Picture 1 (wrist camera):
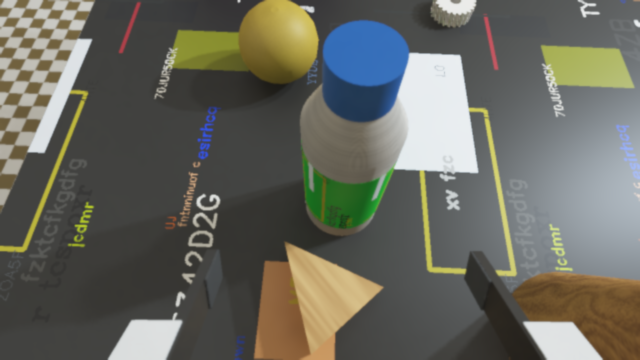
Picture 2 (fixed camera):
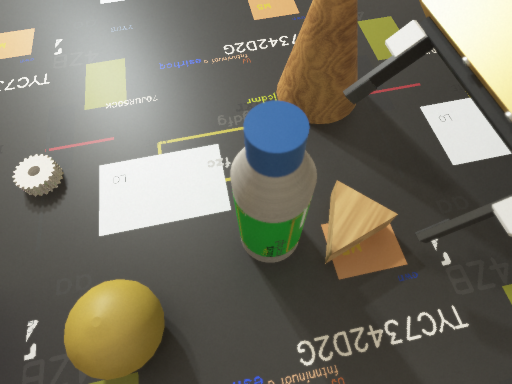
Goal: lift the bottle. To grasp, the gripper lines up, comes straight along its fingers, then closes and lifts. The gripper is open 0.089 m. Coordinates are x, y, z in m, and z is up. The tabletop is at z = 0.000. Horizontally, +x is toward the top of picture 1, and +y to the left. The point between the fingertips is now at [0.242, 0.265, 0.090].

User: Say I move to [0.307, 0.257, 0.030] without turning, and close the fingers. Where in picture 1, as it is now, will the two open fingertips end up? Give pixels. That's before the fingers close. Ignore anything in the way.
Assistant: [271, 172] and [422, 173]

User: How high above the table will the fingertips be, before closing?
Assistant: 0.030 m

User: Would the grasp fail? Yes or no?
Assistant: No

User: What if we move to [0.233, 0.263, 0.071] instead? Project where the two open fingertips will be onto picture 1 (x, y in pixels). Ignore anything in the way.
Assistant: [233, 295] and [456, 297]

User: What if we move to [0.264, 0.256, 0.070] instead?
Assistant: [257, 220] and [460, 222]

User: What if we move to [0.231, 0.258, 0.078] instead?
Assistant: [242, 299] and [476, 301]

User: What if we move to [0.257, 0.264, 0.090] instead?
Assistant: [227, 223] and [461, 225]

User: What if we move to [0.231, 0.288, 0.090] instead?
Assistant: [152, 292] and [406, 294]
